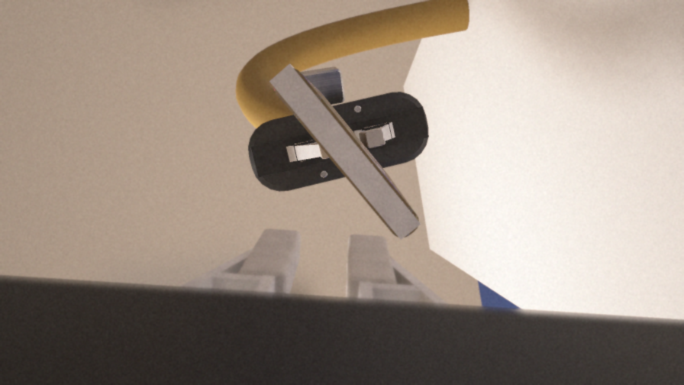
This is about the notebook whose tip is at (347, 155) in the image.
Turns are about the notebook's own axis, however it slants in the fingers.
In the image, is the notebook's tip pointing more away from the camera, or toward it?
toward
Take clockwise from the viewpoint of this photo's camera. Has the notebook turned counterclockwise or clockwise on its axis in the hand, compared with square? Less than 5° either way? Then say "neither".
counterclockwise
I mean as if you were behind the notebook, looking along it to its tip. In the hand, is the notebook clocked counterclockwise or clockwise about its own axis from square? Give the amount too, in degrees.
26.7° clockwise
